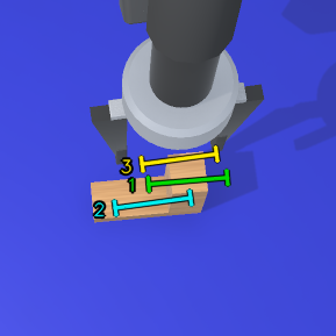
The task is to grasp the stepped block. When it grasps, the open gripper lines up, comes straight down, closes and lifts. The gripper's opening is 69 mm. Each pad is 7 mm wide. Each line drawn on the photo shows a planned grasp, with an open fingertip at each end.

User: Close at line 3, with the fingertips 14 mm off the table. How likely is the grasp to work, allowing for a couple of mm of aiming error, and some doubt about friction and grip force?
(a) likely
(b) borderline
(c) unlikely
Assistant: c
